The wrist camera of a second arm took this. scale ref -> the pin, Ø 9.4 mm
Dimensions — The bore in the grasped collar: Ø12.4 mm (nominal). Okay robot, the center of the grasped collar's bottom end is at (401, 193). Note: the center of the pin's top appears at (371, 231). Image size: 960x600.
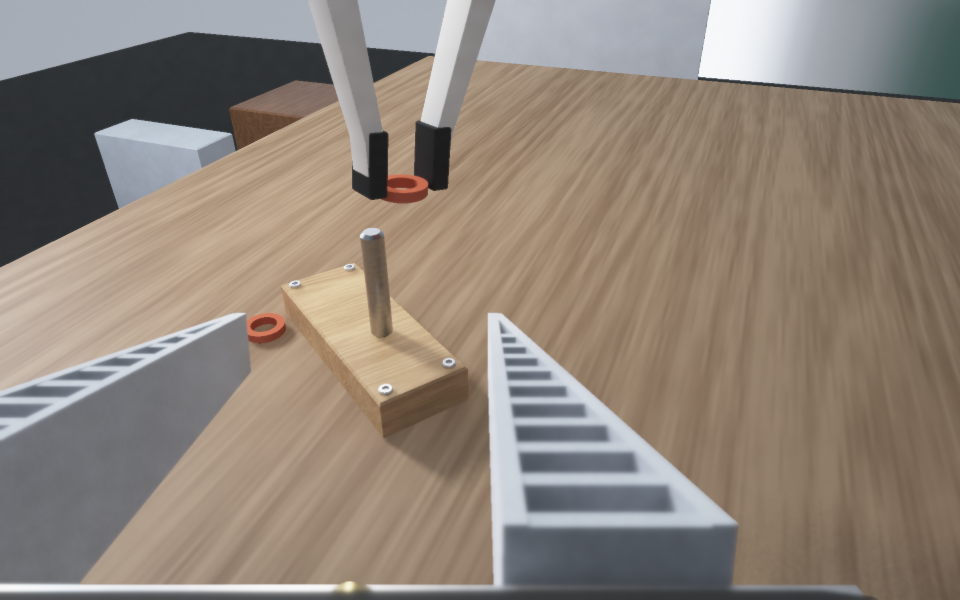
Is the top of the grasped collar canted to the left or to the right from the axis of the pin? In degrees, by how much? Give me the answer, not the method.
right, 4°
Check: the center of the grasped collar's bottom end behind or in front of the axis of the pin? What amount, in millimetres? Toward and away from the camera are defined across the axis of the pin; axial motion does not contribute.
in front, 2.6 mm
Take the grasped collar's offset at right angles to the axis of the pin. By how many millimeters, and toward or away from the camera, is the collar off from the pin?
2.6 mm toward the camera.
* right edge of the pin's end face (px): (380, 230)
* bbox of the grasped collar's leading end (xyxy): [375, 184, 427, 203]
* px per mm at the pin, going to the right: 2.6
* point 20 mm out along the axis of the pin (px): (366, 183)
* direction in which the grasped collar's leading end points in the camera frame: [-0.05, 0.86, 0.50]
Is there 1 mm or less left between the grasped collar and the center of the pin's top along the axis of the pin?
no
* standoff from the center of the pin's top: 15.9 mm
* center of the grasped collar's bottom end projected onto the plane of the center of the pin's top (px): (404, 232)
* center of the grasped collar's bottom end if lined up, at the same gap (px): (367, 193)
